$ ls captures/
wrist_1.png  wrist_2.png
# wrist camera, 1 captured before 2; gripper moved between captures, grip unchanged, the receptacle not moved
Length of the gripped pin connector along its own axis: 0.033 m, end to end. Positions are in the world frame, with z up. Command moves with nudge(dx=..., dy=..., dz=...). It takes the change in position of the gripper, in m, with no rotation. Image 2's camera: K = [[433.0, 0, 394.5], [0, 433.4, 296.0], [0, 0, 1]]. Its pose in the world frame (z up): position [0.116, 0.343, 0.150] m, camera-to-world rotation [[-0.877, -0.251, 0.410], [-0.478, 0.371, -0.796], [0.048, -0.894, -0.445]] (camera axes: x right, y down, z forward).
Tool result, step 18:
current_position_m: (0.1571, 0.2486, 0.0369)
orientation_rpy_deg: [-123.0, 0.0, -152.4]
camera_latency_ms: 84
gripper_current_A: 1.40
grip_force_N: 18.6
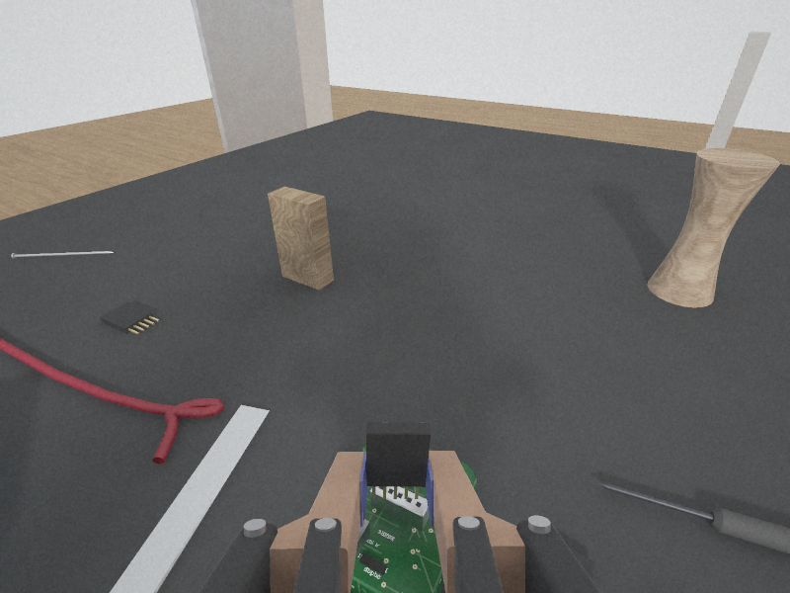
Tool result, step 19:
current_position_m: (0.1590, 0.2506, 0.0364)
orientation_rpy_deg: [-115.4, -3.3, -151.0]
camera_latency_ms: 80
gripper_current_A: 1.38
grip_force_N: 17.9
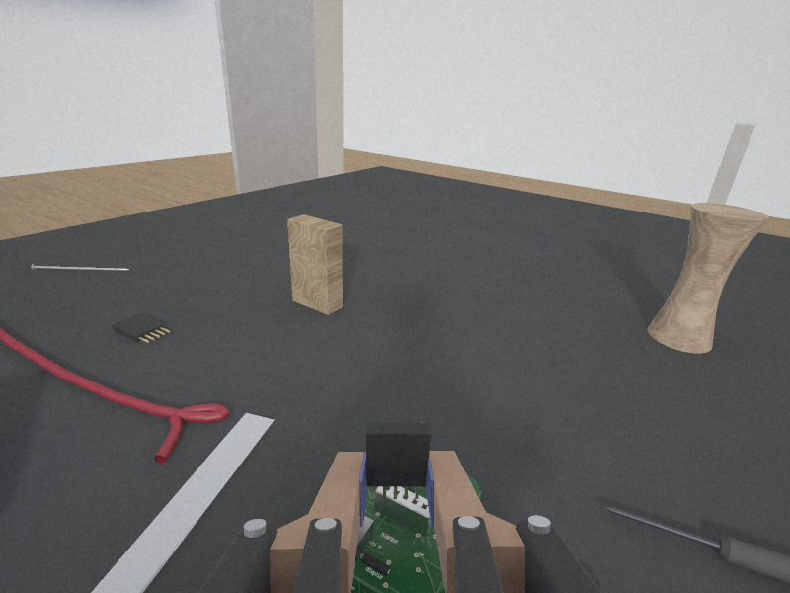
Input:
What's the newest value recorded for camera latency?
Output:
80 ms
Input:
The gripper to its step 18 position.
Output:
nudge(dx=-0.0019, dy=-0.0020, dz=0.0005)
